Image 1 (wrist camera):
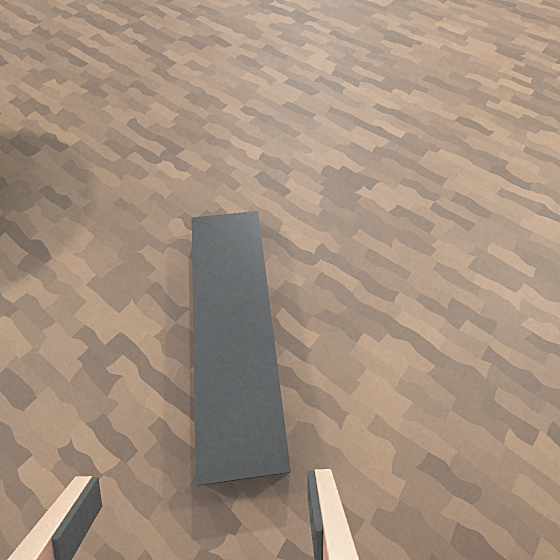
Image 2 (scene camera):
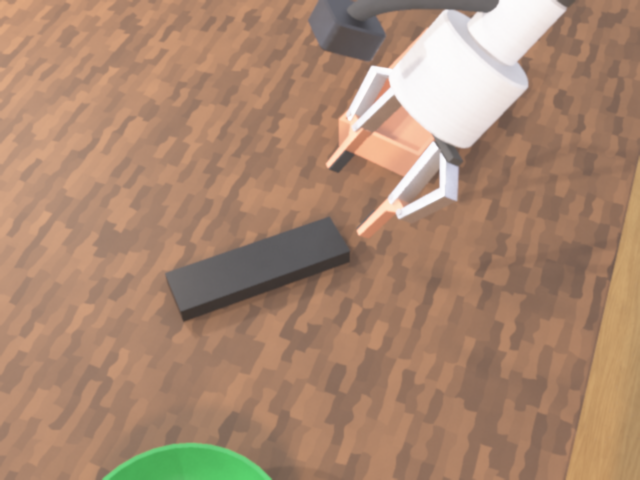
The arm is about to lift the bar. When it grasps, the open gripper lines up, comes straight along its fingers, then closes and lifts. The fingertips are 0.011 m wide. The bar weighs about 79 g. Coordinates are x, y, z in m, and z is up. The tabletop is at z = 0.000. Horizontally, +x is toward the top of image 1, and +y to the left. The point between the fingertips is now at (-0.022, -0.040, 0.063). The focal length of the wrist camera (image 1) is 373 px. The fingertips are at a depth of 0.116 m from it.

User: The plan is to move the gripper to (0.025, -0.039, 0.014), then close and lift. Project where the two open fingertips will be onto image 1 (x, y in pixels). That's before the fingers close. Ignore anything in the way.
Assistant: (165, 379) and (296, 376)

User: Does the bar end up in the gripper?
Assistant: Yes.

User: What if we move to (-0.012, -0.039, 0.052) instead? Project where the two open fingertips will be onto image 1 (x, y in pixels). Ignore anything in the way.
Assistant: (118, 458) and (302, 453)

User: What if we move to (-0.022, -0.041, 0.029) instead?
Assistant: (141, 489) and (305, 484)

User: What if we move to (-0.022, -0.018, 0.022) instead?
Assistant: (89, 489) and (246, 484)

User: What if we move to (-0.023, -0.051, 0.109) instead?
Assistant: (59, 501) and (377, 491)

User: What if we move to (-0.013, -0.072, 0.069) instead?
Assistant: (202, 457) and (410, 451)

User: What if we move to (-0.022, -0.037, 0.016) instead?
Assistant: (142, 489) and (294, 484)
